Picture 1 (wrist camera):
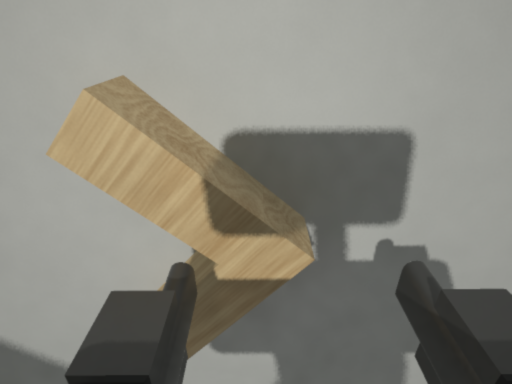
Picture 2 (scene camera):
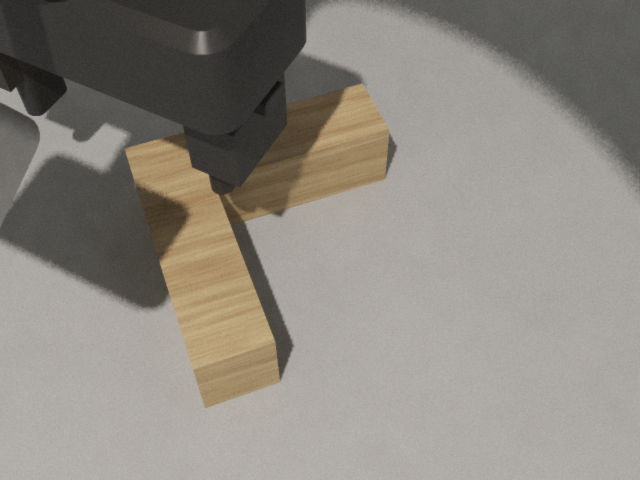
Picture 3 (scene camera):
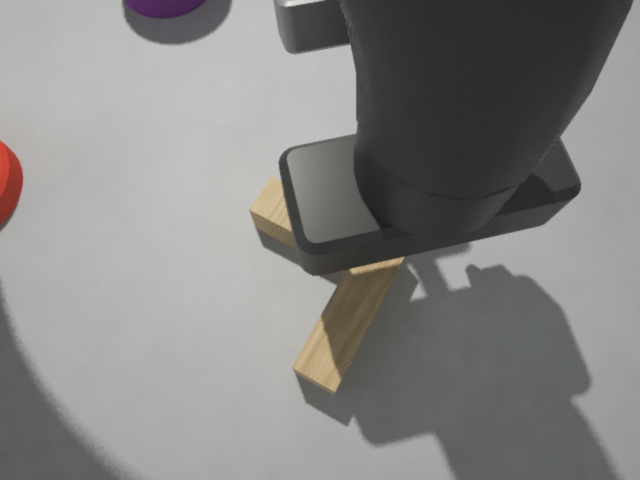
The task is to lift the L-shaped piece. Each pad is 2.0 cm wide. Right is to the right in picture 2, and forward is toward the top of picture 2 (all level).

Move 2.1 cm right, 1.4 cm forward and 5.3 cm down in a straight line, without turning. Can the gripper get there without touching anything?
No.
